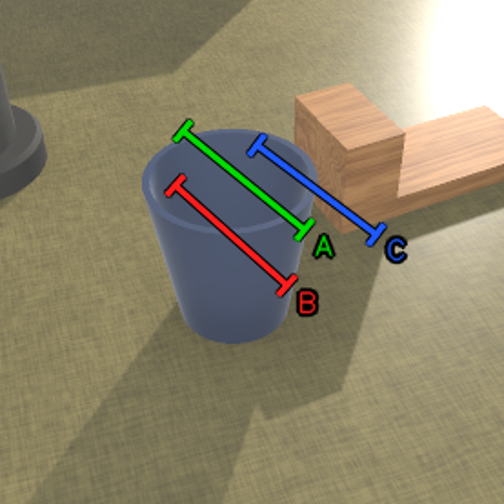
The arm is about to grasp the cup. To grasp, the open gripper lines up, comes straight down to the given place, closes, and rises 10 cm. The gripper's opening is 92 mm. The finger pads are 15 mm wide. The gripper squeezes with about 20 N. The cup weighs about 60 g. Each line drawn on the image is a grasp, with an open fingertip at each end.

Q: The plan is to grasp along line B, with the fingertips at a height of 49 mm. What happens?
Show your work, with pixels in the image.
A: Open fingertips: (175, 185) and (287, 285)
Way in: clear.
The fingers overlap it by 32 mm from their tips.
Width at the pads: 79 mm
Once gripped, the pads press on it about 5° from head-on.
Weight: about 60 g
Center of mass: (232, 248), 2 mm horizontally from the middle of where it's gripped
The pads can hold that.
Answer: It's held firmly, and lifts cleanly.
